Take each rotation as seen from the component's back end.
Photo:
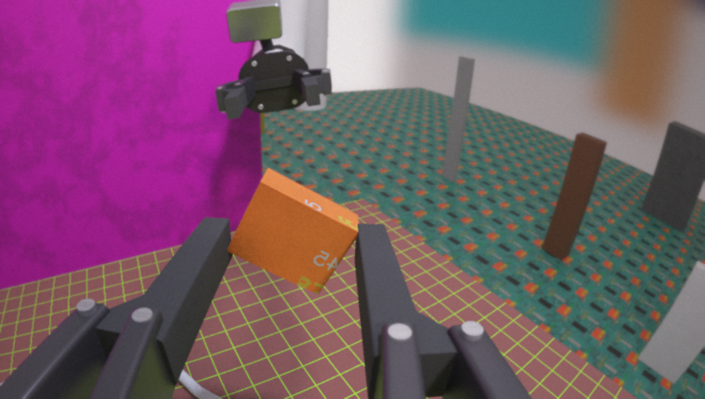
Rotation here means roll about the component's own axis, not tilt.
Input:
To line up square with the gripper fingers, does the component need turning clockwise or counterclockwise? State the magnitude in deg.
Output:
Counterclockwise, 27°
